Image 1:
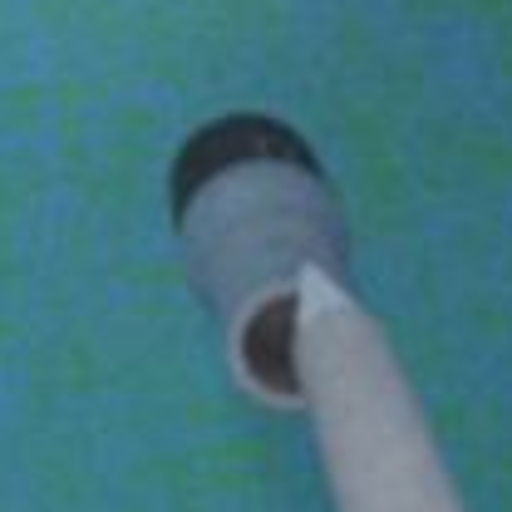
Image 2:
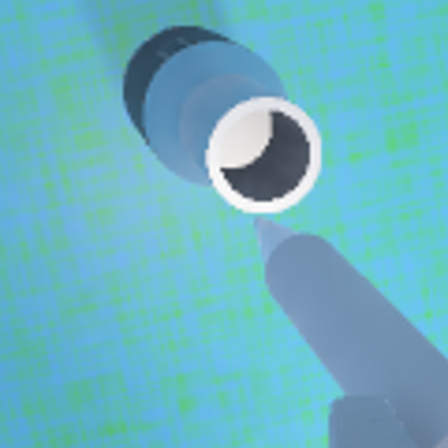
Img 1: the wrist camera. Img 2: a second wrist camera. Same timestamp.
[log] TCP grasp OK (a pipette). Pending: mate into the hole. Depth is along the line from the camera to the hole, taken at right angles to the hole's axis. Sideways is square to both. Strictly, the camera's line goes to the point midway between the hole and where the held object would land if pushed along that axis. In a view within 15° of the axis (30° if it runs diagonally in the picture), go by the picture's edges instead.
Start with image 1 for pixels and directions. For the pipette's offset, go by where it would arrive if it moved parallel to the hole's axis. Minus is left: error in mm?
5.5 mm

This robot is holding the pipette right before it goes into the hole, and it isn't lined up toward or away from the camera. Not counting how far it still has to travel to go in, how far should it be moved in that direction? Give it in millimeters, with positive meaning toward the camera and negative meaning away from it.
-11.0 mm
